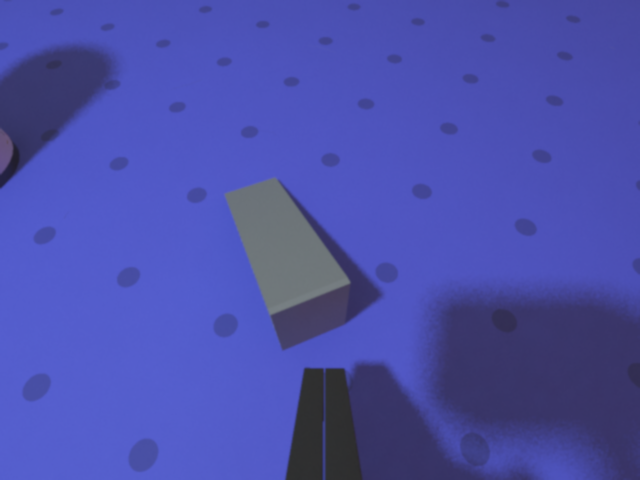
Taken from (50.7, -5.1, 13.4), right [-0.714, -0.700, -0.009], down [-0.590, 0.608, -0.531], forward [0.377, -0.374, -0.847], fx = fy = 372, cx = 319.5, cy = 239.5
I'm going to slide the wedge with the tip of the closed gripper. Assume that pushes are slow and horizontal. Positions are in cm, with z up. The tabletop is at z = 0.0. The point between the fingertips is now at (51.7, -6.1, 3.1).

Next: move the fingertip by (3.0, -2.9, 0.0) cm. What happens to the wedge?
It slides, and turns counterclockwise by about 10° (seen from above).

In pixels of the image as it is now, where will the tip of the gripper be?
(321, 262)

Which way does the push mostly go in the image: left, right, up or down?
up

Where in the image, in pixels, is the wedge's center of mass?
(285, 261)

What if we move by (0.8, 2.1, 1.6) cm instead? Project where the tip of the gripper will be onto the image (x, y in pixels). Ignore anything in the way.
(225, 443)

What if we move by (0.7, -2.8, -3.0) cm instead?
(363, 342)

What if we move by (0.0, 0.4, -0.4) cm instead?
(313, 418)

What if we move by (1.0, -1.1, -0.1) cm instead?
(325, 348)
